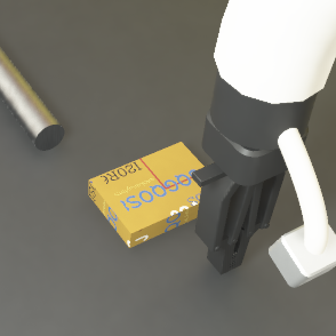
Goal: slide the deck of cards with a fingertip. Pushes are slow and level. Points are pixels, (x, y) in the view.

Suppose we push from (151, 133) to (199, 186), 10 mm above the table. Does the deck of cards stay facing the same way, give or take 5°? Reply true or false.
false
